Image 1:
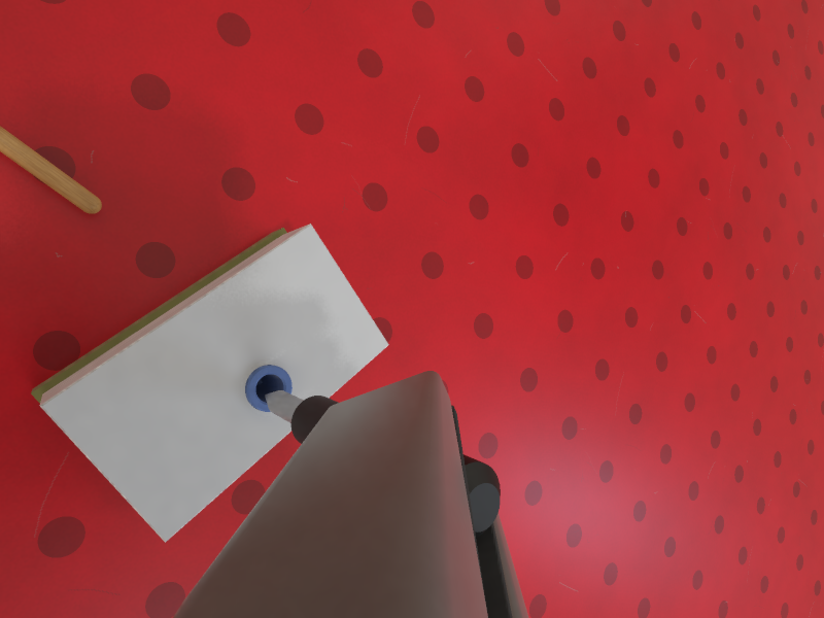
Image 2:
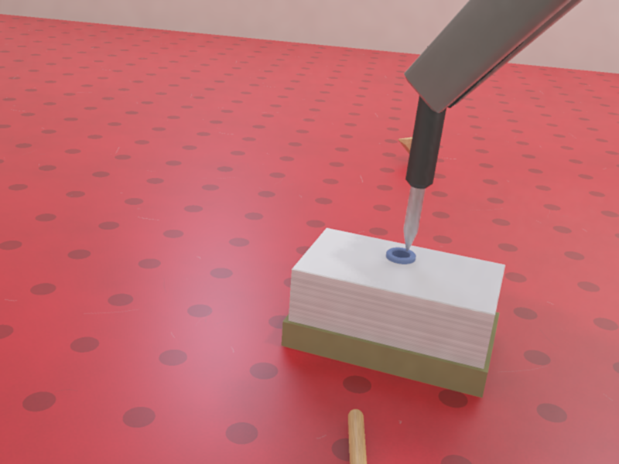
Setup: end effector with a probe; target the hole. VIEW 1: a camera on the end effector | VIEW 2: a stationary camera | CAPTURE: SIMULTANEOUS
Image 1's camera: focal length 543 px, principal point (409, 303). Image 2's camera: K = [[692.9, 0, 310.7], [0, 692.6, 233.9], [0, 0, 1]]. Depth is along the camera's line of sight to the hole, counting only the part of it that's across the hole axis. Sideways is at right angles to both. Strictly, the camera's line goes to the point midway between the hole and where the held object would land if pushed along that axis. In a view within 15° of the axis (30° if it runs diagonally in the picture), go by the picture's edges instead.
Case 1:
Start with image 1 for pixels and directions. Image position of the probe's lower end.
(266, 395)
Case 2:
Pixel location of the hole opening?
(270, 388)
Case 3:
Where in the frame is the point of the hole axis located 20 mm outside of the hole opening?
(301, 398)
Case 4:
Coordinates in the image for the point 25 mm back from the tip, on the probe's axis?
(311, 418)
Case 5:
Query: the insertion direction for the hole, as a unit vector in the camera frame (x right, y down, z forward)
[-0.54, 0.03, 0.84]
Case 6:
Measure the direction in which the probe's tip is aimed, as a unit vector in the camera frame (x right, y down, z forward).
[-0.57, -0.04, 0.82]
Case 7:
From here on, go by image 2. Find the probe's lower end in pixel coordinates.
(407, 250)
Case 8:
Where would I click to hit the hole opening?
(401, 253)
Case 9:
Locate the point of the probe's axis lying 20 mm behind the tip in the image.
(416, 199)
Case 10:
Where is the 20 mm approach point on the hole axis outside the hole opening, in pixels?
(408, 203)
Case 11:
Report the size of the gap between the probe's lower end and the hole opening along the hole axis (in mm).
1.3
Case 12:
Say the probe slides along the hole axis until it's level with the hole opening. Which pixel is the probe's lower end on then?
(406, 254)
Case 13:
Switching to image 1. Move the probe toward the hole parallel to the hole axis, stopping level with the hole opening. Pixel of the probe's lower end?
(264, 395)
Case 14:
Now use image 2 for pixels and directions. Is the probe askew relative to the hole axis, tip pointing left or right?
left
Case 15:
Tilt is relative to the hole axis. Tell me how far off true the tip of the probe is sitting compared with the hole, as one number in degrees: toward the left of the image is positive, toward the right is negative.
2°
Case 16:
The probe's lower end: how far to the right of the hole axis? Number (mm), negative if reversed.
2.0
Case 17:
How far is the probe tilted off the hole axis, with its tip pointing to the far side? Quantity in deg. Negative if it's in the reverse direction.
-4
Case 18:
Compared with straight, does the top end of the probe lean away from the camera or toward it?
away
